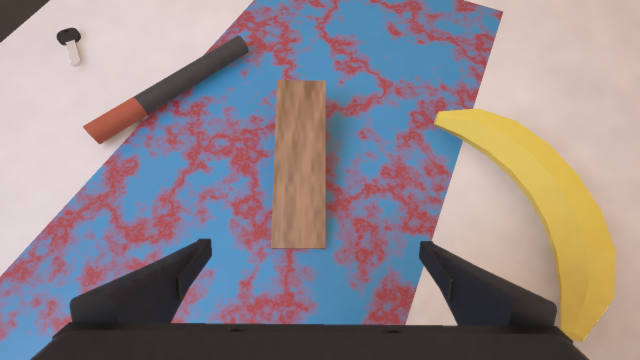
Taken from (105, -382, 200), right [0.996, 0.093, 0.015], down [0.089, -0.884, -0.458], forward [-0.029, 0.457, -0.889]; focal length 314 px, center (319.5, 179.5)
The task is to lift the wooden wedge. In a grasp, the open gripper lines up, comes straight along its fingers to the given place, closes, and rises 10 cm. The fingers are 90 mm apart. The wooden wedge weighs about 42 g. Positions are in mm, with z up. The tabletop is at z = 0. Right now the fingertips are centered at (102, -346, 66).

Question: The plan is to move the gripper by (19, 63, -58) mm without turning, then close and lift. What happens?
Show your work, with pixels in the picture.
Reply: Open fingertips: (286, 182) and (416, 183)
Their height above the table: 8 mm
Way in: a finger hits the wooden wedge at (277, 190).
Answer: A finger hits the wooden wedge on the way in.
